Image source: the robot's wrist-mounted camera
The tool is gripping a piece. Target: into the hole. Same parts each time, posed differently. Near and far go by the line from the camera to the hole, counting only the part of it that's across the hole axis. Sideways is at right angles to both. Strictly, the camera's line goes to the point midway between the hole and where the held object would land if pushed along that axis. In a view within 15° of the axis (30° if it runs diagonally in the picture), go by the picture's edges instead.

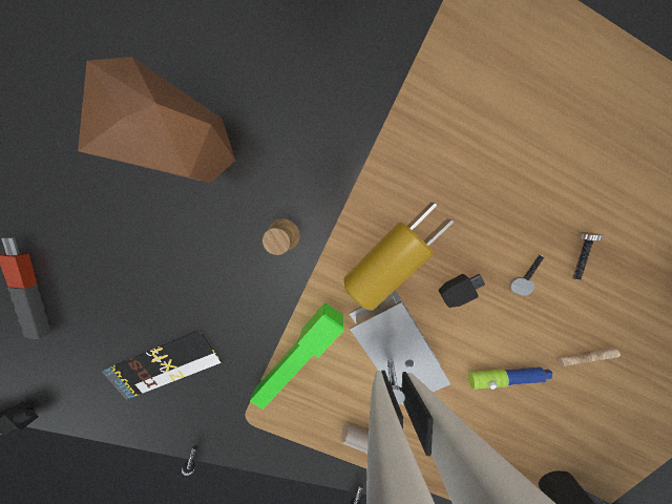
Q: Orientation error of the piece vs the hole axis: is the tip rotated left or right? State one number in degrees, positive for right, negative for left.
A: 4
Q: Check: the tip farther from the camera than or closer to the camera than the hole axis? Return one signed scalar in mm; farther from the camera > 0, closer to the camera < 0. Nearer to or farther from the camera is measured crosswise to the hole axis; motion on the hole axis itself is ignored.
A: -5.1
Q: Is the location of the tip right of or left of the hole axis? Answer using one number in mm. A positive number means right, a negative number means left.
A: -10.7
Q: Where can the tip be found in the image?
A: (390, 361)
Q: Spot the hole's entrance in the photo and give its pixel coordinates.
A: (409, 363)
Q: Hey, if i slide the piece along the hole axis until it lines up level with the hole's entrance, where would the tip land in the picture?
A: (390, 361)
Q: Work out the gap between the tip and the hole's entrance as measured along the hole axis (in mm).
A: 0.3

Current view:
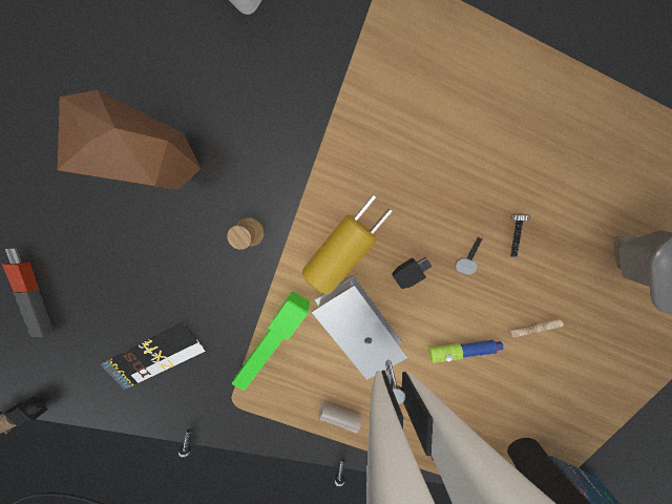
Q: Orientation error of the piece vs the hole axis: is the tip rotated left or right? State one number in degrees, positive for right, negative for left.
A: 1
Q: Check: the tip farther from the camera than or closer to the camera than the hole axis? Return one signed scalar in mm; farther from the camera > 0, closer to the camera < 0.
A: 3.8
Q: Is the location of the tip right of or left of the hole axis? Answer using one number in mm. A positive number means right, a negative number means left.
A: 9.8
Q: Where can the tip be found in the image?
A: (388, 362)
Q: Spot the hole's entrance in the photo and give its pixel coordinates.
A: (368, 341)
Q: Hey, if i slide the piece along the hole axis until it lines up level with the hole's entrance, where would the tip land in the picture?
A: (383, 343)
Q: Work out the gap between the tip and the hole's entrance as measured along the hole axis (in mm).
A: 18.3

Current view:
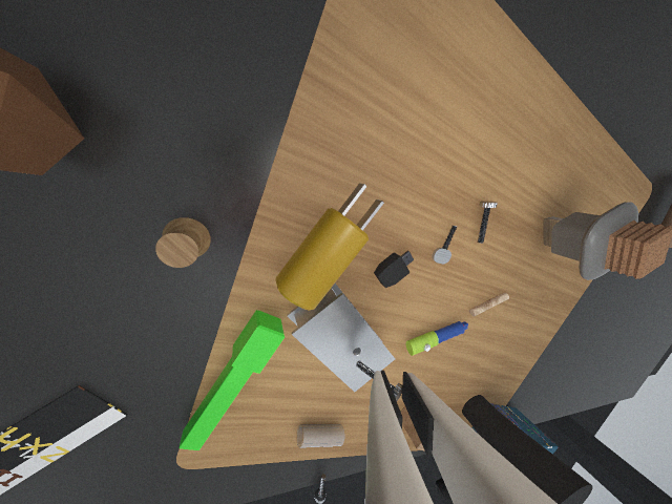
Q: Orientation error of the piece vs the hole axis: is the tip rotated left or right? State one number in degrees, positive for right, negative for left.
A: -24
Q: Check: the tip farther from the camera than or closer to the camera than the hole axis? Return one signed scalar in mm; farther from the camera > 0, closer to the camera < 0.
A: 2.0
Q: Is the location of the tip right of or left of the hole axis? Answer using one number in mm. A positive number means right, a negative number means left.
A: -3.0
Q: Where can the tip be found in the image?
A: (357, 363)
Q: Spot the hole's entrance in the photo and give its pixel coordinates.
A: (357, 351)
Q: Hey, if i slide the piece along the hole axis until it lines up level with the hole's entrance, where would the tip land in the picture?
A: (354, 356)
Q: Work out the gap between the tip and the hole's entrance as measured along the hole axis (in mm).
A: 5.4

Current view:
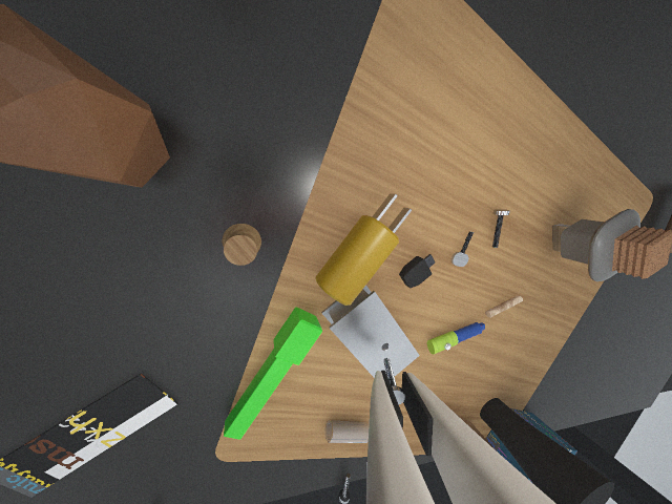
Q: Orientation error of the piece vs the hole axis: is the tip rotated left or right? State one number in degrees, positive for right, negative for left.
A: 16
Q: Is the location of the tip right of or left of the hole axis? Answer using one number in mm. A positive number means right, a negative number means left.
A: -4.5
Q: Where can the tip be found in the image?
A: (386, 360)
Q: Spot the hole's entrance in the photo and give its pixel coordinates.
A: (385, 347)
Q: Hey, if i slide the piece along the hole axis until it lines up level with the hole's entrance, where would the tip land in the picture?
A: (379, 350)
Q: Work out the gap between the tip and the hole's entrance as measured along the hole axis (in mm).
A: 9.7

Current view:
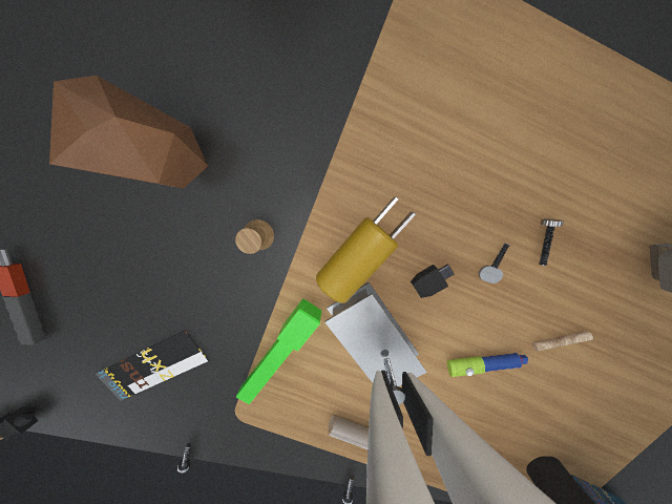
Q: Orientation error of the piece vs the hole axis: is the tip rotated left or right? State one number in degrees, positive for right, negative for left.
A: 0
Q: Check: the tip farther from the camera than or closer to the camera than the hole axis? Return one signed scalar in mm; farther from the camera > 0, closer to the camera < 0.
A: 0.0
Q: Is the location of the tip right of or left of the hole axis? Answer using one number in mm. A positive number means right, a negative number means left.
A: 0.0
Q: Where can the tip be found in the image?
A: (386, 360)
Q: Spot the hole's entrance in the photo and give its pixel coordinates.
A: (385, 353)
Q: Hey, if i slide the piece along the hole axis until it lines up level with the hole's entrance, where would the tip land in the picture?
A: (385, 353)
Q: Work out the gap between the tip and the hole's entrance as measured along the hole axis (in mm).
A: 5.9

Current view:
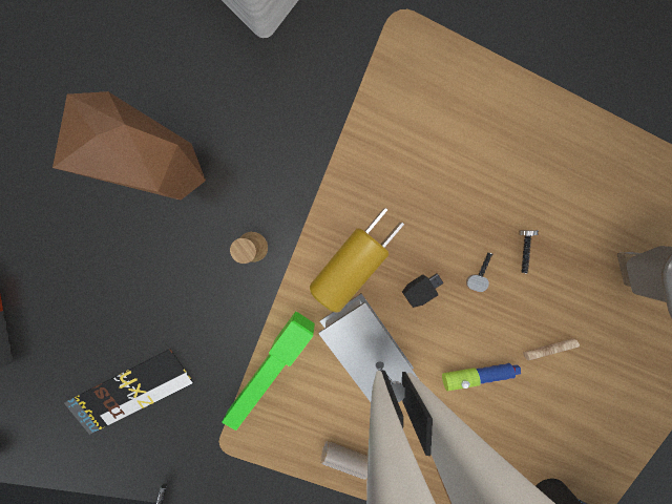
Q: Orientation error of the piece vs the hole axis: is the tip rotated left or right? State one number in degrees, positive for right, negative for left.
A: -9
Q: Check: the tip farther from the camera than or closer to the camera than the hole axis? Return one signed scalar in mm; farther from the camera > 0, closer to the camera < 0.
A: 1.9
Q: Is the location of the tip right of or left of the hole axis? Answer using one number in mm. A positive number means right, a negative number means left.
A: -0.6
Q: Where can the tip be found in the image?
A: (380, 371)
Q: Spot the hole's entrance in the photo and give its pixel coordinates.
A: (379, 365)
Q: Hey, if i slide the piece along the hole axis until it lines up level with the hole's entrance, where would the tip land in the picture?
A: (379, 368)
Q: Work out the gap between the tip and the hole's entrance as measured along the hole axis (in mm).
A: 2.8

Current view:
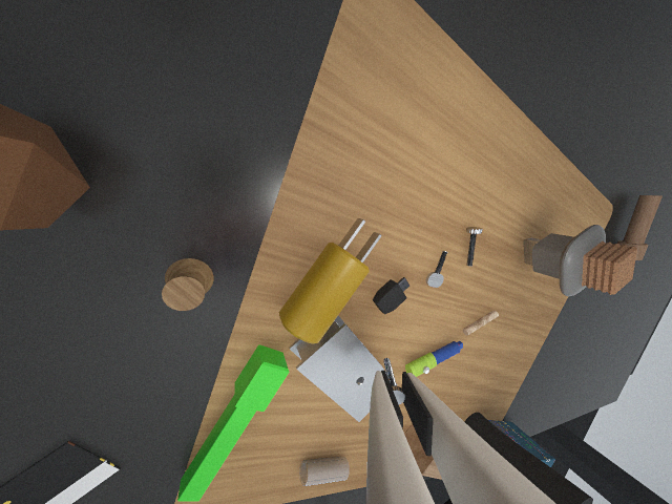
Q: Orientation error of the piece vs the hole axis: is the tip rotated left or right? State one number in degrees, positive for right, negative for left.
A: 20
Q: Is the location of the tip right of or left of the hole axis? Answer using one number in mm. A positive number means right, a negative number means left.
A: 19.8
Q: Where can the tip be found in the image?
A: (386, 360)
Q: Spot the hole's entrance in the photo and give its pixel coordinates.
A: (360, 380)
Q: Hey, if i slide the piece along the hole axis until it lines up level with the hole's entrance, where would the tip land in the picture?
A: (385, 359)
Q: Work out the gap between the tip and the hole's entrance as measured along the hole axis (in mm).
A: 0.9

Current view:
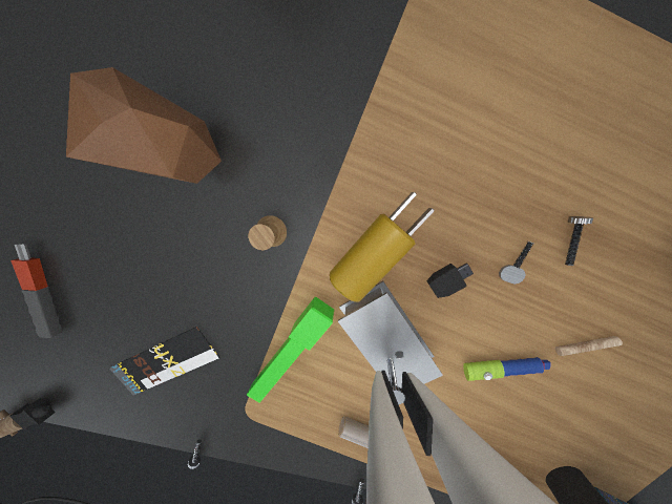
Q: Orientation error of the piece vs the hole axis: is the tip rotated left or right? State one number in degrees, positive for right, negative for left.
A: 3
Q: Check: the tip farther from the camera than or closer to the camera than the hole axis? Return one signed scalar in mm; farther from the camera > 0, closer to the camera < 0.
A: 0.9
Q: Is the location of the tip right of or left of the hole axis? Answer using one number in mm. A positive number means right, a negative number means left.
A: -6.2
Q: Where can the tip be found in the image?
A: (390, 360)
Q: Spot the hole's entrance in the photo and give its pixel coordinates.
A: (399, 355)
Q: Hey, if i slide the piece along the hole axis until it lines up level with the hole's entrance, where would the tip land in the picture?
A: (389, 358)
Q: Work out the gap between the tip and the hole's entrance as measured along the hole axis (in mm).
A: 2.0
